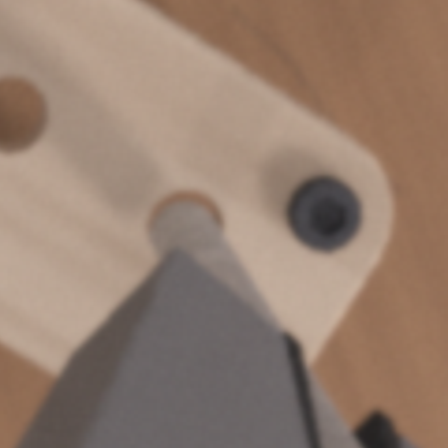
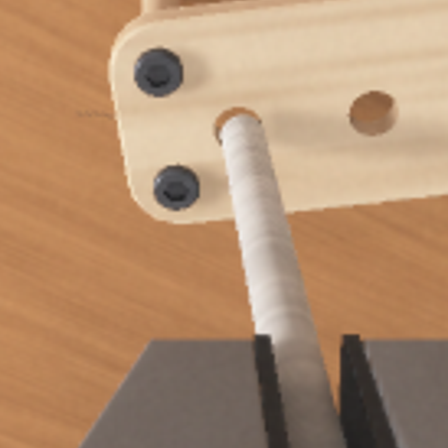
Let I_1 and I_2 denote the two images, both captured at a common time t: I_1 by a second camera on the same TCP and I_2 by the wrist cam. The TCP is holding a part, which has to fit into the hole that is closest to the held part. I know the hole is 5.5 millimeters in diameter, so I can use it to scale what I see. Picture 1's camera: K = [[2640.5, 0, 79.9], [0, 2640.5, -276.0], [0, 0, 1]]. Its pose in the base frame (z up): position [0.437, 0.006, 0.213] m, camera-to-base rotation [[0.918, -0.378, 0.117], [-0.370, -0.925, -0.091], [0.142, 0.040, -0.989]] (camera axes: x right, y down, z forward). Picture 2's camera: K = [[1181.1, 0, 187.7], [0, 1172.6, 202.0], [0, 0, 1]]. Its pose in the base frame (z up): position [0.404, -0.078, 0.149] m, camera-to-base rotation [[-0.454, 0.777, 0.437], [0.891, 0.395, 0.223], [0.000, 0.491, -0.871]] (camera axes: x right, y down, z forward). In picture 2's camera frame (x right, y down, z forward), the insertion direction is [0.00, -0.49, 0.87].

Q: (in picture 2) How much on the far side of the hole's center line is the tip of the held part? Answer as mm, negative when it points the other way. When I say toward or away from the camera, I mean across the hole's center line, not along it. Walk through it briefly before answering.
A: Picture 2: tip at (242, 134), hole at (238, 129)
Picture 1: tip at (183, 235), hole at (185, 228)
Let g be the gap along the axis, d the offset away from picture 2's camera, and s the offset to the right in picture 2
s ≈ 0.4 mm
In picture 2 it looks 0.7 mm out along the axis: 0.44 g + 0.9 d = 0.7
In picture 1 it looks -0.4 mm across the axis (right is positive): 0.96 d - 0.29 s = -0.4
Solving: g = 2.2 mm, d = -0.3 mm
So: -0.3

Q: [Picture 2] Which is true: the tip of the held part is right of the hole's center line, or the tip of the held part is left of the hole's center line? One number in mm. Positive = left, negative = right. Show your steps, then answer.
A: Tip at (242, 134), hole at (238, 129)
Gap along the axis ≈ 2.1 mm
Pushed straight in, it lands at (241, 126)
Its miss has a component of 4.0 px right
Scale that way ≈ 8.97 px/mm
Offset = 4.0 / 8.97 = 0.4 mm
So: -0.4

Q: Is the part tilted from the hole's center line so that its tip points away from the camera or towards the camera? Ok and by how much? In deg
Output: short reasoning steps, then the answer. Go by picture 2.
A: If it were straight, the part would be seen about 26° from end-on
It's seen about 25° from end-on
Its rear end leans 26 - 25 = 1° towards the camera, so its tip points away from the camera
So: 1 degree away
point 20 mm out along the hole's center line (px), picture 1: (243, 300)
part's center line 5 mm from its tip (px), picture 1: (193, 251)
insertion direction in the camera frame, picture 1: [-0.14, -0.04, 0.99]
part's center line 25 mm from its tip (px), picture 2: (267, 247)
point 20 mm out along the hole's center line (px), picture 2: (245, 218)
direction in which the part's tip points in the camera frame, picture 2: [-0.05, -0.47, 0.88]
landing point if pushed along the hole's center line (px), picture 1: (178, 228)
